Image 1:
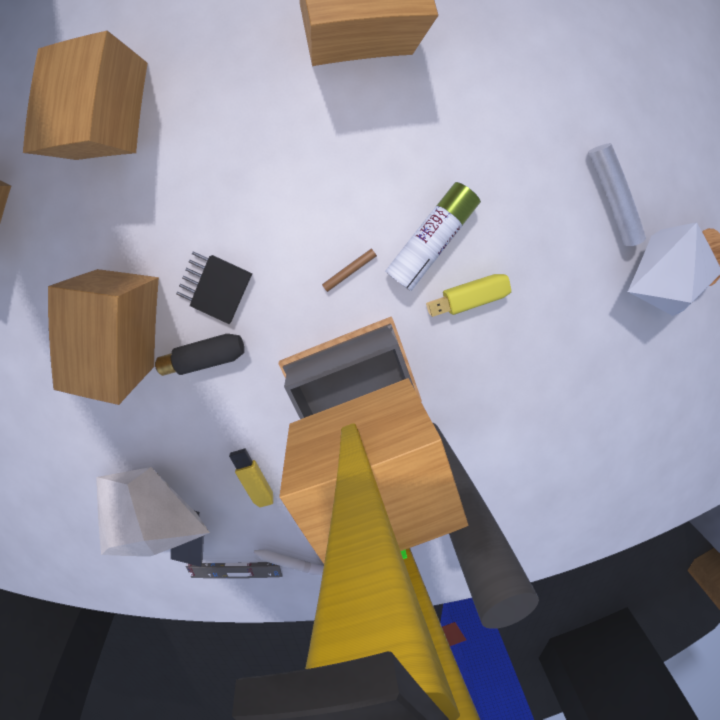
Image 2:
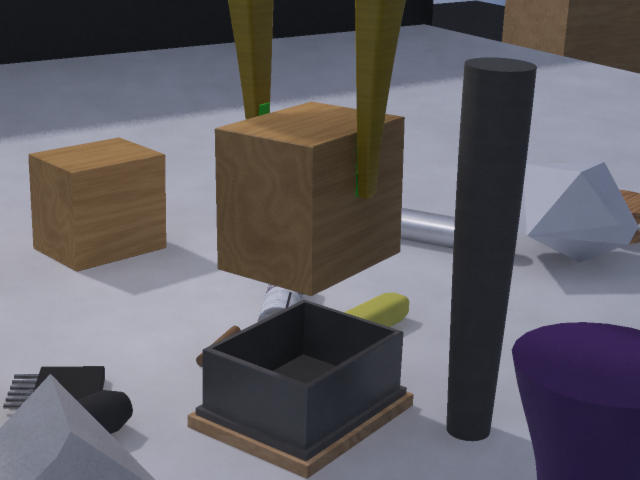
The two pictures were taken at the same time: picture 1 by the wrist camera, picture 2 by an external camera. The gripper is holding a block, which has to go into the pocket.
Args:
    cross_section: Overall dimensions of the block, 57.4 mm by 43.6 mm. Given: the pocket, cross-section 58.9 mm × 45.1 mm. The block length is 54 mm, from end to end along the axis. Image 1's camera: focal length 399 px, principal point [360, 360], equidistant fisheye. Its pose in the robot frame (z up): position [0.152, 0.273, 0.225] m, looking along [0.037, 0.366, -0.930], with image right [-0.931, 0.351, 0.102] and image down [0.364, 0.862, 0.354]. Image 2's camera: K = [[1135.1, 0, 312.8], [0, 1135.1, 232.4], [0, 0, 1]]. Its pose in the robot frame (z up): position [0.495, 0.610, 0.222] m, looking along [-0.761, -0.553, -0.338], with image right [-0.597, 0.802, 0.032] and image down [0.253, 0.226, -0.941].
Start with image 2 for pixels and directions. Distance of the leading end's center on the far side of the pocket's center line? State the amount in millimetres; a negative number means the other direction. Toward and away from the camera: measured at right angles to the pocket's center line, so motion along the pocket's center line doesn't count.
-0.8

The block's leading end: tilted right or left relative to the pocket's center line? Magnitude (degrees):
1 deg right

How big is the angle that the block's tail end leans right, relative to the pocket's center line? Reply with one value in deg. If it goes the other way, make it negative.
-1

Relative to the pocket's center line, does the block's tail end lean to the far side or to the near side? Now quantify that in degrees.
1 deg to the far side

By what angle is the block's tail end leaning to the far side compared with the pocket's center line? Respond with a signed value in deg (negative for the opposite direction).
+1
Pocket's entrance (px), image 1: [357, 405]
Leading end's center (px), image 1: [365, 439]
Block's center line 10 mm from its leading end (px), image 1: [367, 450]
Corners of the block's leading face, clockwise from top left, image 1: [289, 423], [408, 377], [434, 453], [326, 492]
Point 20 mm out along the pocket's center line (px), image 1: [361, 423]
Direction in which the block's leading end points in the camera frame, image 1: [-0.09, -0.33, 0.94]
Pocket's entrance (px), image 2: [305, 339]
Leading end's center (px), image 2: [310, 261]
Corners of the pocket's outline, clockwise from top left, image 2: [211, 348], [304, 302], [395, 331], [306, 383]
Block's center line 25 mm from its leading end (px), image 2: [311, 198]
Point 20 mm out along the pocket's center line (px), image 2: [307, 292]
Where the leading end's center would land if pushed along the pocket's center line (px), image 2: [308, 340]
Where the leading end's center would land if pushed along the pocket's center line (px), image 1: [358, 407]

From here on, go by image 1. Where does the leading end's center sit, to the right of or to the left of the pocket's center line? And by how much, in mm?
0.2 mm right
